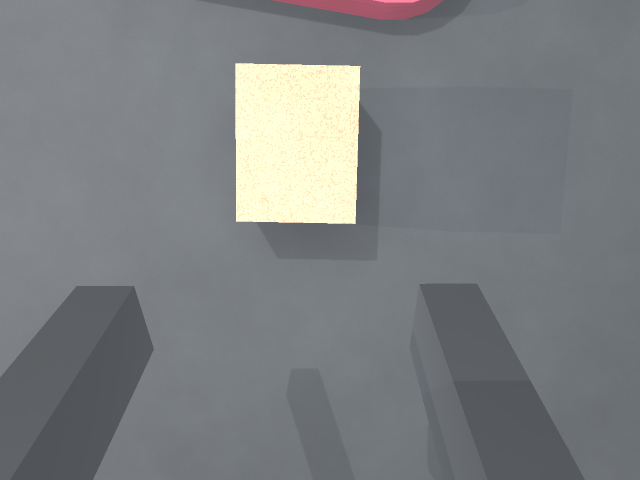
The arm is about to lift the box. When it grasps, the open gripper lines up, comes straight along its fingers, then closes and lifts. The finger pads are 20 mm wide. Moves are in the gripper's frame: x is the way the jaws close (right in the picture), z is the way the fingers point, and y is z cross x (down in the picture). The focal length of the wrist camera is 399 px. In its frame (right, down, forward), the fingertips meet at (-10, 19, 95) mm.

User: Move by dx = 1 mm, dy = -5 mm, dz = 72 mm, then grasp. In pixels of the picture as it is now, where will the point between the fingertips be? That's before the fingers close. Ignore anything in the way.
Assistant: (298, 180)

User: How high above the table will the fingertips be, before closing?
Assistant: 53 mm

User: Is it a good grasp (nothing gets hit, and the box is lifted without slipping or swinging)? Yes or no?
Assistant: No
